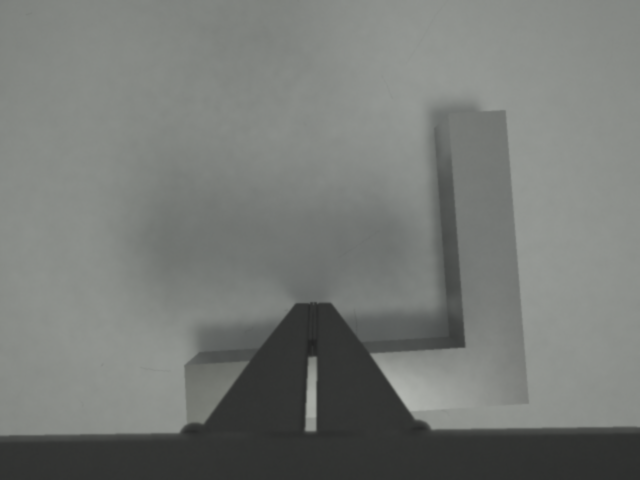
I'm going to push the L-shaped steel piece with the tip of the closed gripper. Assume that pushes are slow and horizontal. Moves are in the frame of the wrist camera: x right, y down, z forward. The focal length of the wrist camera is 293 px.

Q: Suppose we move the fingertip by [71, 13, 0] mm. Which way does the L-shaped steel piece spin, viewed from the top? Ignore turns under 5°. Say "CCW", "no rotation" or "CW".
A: no rotation

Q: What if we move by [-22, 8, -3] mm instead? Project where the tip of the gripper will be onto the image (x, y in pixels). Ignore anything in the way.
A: [252, 333]
